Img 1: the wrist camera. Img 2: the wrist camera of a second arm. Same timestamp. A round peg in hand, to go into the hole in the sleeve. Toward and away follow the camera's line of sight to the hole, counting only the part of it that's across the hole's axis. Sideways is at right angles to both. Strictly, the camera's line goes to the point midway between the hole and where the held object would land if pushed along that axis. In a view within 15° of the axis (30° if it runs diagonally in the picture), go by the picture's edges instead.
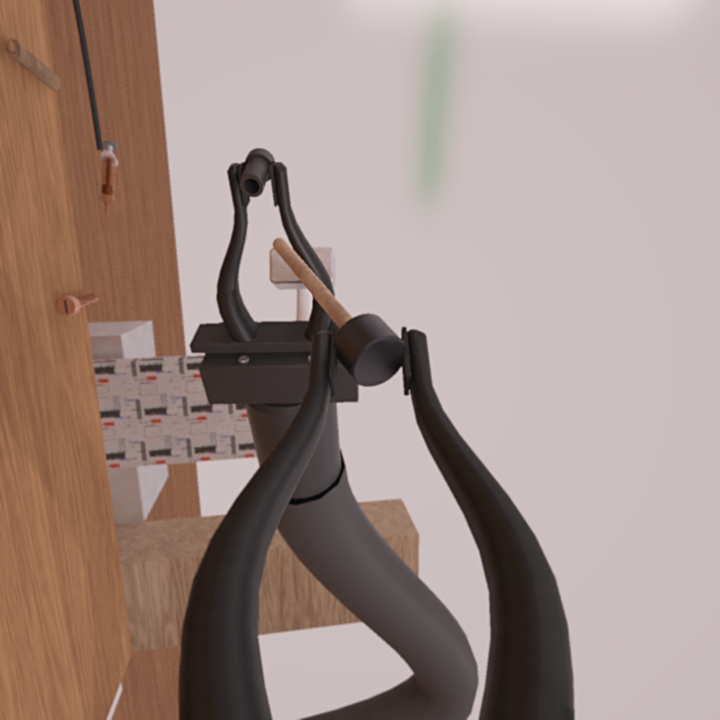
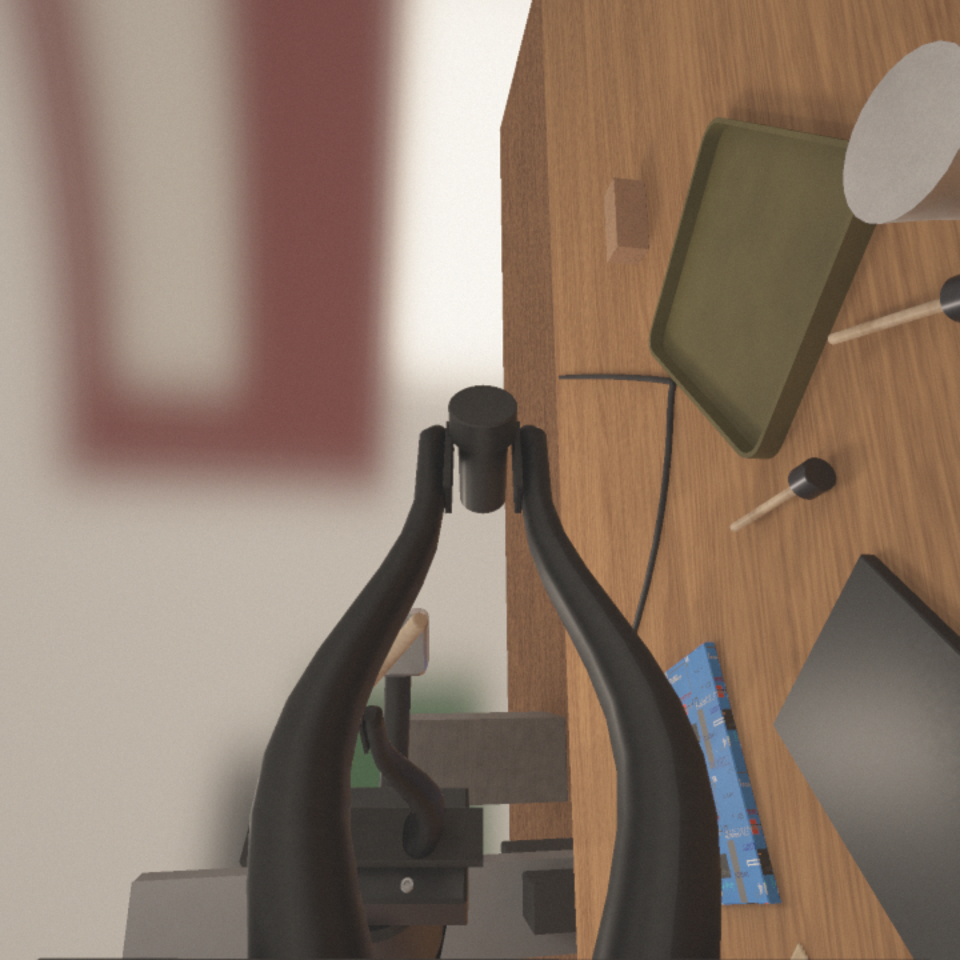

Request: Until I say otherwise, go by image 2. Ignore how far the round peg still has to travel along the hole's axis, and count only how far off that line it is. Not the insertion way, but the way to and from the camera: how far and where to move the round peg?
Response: 1.3 mm farther from the camera
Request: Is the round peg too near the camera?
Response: Yes
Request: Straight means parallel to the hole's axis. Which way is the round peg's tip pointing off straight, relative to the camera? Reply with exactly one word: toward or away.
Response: toward
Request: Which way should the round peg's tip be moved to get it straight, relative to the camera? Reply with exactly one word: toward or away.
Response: away
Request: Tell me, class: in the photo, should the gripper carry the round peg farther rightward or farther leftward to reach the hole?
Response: It should carry it farther rightward.
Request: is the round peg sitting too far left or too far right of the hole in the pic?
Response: too far left
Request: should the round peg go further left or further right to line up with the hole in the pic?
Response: further right
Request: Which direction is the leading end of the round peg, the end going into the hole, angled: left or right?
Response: right
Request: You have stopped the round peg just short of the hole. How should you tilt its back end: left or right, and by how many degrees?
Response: Right, 28°
